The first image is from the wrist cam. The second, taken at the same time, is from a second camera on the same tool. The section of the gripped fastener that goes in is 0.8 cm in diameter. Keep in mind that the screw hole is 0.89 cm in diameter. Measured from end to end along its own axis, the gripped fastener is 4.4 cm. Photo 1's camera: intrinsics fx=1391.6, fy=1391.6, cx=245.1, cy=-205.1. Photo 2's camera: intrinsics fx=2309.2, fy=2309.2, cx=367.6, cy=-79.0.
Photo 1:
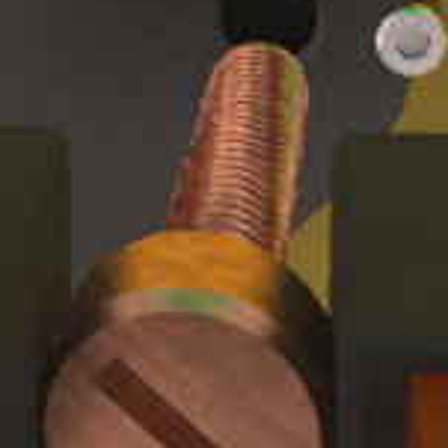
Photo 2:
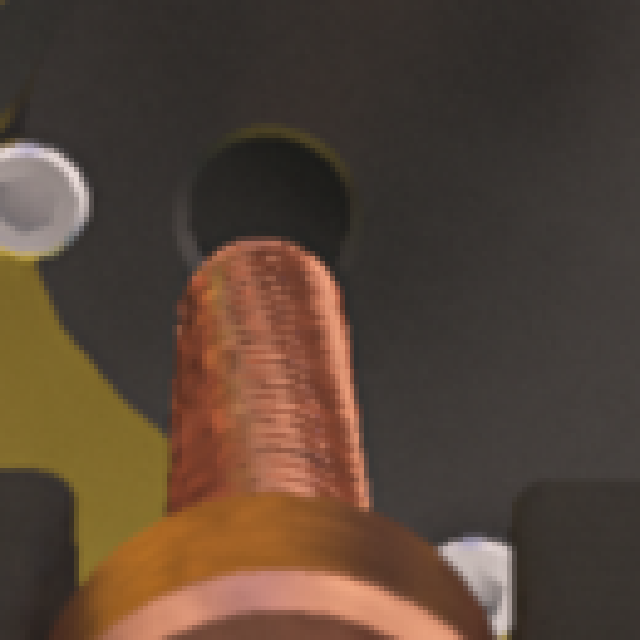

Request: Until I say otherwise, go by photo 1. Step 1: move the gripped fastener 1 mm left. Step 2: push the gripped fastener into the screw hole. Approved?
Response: No. That move goes the wrong way. Tilt the gripped fastener's rear end 4.4 degrees right, pivoting on its tip. Move the gripped fastener 1 mm right. Then push it straight in.
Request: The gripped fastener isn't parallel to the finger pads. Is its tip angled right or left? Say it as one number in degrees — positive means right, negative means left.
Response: 4.4
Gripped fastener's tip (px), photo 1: (259, 87)
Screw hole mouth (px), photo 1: (268, 21)
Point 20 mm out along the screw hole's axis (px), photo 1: (267, 109)
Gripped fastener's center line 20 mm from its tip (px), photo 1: (233, 205)
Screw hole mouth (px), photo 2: (268, 217)
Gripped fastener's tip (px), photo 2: (261, 314)
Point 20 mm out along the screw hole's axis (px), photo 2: (240, 349)
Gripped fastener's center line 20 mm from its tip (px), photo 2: (266, 486)
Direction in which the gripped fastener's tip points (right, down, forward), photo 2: [-0.06, -0.17, 0.98]
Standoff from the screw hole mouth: 16 mm
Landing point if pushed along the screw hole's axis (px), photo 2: (280, 216)
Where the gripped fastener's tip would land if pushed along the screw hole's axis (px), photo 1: (261, 22)
